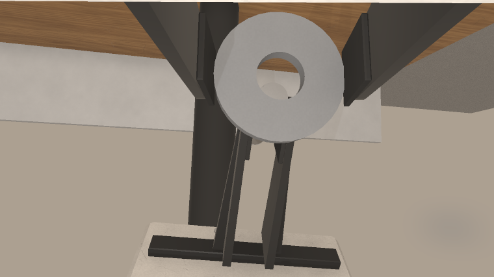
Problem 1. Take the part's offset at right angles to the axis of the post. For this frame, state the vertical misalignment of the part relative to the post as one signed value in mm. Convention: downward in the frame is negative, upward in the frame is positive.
+3 mm
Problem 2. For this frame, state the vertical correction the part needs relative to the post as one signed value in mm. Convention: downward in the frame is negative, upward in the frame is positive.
-3 mm
